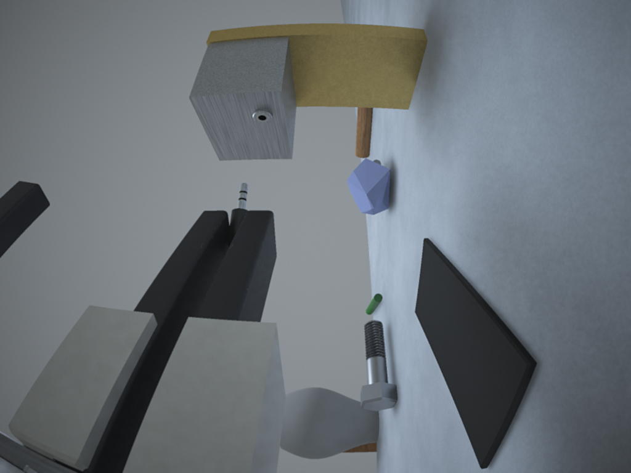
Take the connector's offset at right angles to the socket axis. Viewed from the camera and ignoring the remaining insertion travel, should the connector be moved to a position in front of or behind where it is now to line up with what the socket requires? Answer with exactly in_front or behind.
in_front
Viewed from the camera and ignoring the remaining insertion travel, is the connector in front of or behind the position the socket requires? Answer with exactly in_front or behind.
behind
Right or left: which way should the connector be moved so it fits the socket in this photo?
right
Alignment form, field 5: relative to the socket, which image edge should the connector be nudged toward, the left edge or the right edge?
Right edge
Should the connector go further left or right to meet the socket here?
right
